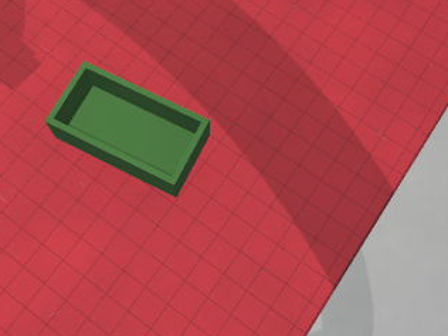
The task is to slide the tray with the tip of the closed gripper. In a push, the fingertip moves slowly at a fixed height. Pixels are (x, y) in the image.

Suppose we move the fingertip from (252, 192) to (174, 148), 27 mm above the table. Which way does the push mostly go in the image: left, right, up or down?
left

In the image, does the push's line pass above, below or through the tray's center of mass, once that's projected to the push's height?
Through it

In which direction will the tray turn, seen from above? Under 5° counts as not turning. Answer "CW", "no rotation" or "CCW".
no rotation
